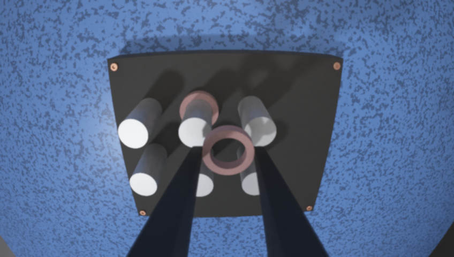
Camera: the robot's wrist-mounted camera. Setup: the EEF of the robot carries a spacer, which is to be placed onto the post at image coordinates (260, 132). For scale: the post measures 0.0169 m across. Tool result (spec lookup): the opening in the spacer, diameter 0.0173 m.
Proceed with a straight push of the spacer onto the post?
Not yet. Move the spacer 17.8 mm right. Then slide it straight on.
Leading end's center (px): (227, 147)
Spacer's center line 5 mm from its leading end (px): (228, 153)
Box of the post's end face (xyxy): [244, 117, 276, 146]
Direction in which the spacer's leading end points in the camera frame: [-0.04, -0.44, 0.90]
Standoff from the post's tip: 7.3 mm
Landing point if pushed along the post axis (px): (227, 140)
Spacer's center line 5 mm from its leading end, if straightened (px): (228, 152)
